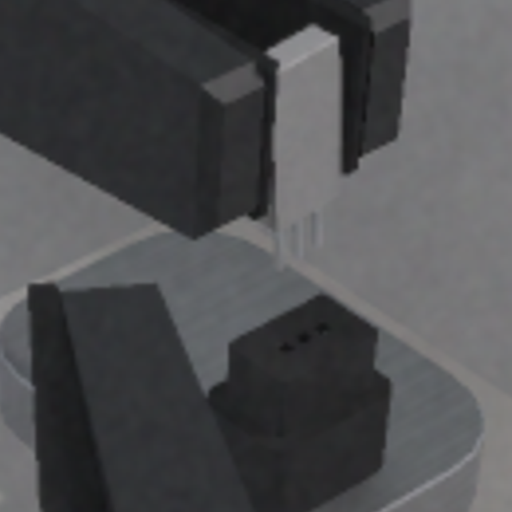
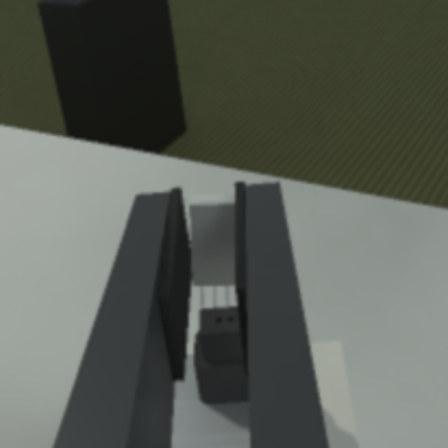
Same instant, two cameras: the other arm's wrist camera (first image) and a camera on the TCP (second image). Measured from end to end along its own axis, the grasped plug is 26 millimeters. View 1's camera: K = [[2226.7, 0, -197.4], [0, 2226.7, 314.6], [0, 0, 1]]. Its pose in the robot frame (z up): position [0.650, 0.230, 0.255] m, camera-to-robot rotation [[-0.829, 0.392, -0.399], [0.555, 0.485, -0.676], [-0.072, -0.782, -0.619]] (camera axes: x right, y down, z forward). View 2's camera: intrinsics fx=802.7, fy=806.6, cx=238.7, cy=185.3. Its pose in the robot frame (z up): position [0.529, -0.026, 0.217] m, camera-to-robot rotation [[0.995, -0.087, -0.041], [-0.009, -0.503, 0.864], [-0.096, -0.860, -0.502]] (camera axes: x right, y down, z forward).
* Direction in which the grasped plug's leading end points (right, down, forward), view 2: [0.00, 0.85, 0.52]
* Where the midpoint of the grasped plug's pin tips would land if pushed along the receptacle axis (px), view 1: (294, 309)
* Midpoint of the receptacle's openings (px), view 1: (303, 337)
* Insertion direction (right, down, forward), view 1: [0.07, 0.78, 0.62]
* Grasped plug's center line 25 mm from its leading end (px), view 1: (292, 54)
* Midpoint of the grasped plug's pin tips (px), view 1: (298, 256)
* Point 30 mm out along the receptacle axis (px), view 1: (325, 89)
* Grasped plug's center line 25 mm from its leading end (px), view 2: (213, 201)
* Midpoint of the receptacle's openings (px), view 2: (230, 318)

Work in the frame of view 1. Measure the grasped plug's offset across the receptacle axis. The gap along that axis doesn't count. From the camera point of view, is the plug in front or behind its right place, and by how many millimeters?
Behind, 4.5 mm
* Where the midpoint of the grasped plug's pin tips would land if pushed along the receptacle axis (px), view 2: (218, 332)

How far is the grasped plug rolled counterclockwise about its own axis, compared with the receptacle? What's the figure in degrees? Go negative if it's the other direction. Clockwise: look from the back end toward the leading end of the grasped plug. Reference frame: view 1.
0
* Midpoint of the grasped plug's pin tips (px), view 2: (215, 306)

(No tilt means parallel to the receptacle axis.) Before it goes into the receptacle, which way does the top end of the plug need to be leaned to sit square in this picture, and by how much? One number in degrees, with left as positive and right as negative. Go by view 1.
-5°

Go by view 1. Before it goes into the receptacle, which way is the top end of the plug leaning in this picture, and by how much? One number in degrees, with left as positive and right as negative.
5°
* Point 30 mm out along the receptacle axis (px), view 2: (214, 196)

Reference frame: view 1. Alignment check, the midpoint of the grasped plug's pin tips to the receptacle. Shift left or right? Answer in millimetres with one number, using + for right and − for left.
1.2

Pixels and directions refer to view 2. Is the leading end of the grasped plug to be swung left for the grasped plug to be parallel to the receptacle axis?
No

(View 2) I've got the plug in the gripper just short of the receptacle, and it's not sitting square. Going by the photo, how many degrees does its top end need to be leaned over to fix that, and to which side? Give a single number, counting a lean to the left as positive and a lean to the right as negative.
5°

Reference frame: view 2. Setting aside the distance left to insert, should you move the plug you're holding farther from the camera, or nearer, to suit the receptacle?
Farther
